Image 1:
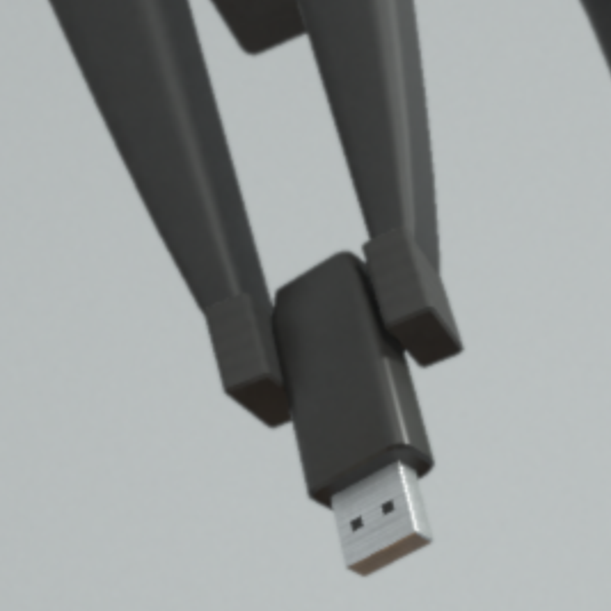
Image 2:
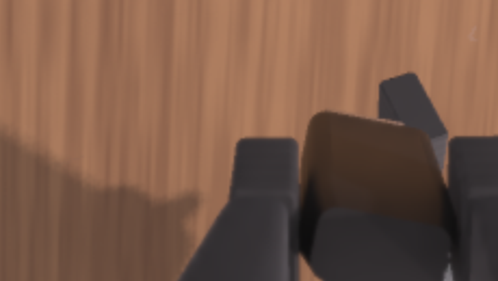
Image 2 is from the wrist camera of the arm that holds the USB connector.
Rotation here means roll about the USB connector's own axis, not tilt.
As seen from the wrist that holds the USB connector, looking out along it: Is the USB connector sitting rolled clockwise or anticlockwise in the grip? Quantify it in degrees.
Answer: 12° clockwise
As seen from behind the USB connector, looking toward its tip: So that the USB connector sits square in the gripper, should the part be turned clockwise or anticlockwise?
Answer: Anticlockwise
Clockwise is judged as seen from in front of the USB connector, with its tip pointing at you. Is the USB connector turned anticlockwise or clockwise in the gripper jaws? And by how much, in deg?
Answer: 12° anticlockwise
